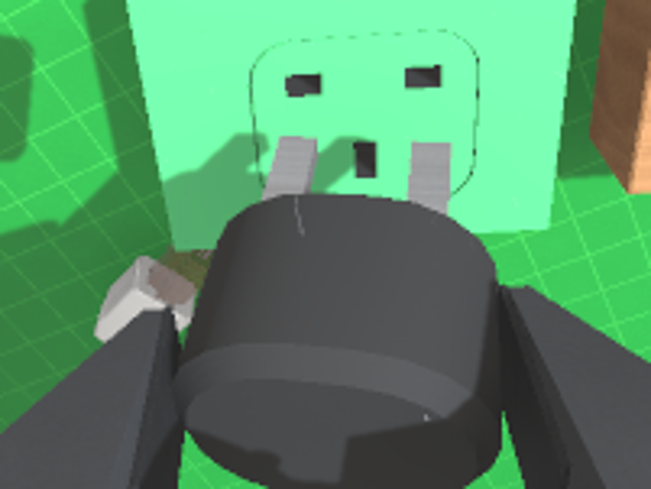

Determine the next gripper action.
Tilt the grasped mains plug's back end 12 degrees right and 9 degrees toward the camera, pivoting on its leading end. Move the grasped mains plug 1.4 mm right and 3.0 mm toward the camera. Then push it straight in.

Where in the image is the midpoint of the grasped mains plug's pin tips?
(366, 187)

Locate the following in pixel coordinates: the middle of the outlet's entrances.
(364, 126)

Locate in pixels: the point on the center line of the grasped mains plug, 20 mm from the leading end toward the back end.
(352, 277)

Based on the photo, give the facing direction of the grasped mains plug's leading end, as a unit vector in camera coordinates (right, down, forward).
[0.18, -0.66, 0.72]

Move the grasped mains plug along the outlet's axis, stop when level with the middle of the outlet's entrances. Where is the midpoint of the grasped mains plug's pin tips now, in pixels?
(359, 140)

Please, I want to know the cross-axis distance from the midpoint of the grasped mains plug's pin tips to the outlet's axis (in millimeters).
3.3 mm
